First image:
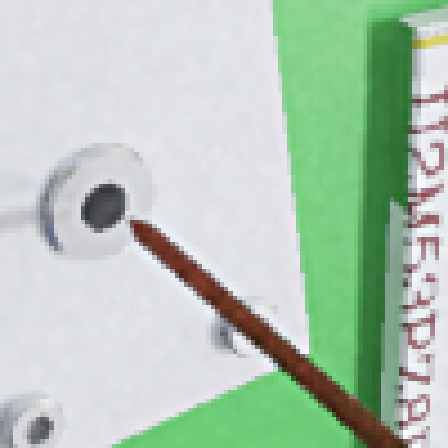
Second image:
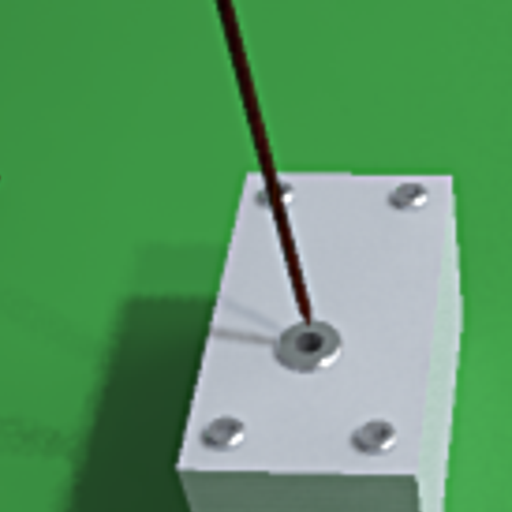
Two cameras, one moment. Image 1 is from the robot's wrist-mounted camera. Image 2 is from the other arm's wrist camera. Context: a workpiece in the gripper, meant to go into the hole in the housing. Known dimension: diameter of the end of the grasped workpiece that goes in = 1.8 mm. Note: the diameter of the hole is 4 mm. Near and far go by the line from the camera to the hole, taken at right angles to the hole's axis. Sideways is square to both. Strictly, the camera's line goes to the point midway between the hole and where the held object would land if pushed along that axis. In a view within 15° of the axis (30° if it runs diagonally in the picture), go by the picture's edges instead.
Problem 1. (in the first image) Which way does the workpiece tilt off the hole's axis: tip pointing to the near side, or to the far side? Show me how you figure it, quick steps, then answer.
If it were straight, the workpiece would be seen about 39° from end-on
It's seen about 34° from end-on
Its rear end leans 39 - 34 = 5° to the near side, so its tip points to the far side
=> Far side
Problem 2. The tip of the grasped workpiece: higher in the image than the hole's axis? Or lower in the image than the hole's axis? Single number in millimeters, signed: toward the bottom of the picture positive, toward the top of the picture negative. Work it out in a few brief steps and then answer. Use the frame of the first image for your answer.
Tip at (128, 218), hole at (104, 207)
Gap along the axis ≈ 2.8 mm
Pushed straight in, it lands at (108, 202)
Its miss has a component of 6.4 px toward the top of the picture
Scale that way ≈ 13.71 px/mm
Offset = 6.4 / 13.71 = 0.5 mm
=> -0.5
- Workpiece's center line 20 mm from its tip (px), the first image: (257, 331)
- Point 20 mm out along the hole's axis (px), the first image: (251, 328)
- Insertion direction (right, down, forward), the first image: [-0.58, -0.49, 0.65]
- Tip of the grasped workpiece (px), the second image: (309, 326)
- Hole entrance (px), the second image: (309, 342)
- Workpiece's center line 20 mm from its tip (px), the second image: (276, 200)
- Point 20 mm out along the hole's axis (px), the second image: (286, 227)
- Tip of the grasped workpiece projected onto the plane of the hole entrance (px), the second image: (312, 341)
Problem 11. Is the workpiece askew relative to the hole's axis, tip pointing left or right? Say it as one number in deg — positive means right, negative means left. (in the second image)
3
